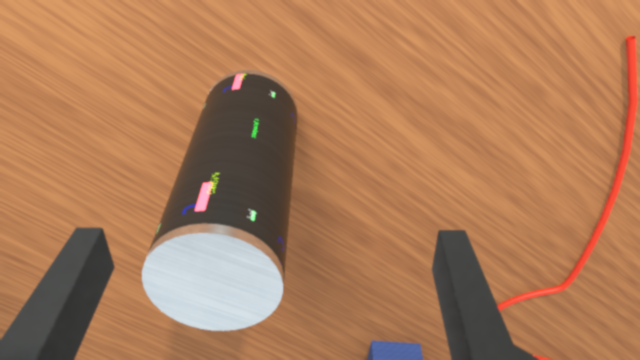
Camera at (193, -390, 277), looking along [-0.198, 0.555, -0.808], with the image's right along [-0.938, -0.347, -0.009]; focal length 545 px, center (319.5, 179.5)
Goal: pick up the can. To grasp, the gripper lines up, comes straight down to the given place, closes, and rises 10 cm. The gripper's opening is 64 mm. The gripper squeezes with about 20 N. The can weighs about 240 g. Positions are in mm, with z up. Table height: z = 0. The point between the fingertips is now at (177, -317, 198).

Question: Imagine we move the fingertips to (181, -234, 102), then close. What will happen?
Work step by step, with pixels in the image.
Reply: Open fingertips: (148, 223) and (299, 224)
Their height above the table: 102 mm
Way in: clear.
The fingers overlap it by 32 mm from their tips.
Width at the pads: 52 mm
Once gripped, the pads press on it head-on.
Weight: about 240 g
Center of mass: (236, 180), 3 mm horizontally from the middle of where it's gripped
The pads can hold that.
Answer: It's held firmly, and lifts cleanly.

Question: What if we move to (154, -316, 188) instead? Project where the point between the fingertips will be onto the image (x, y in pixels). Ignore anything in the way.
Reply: (372, 248)

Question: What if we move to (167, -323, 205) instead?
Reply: (332, 267)
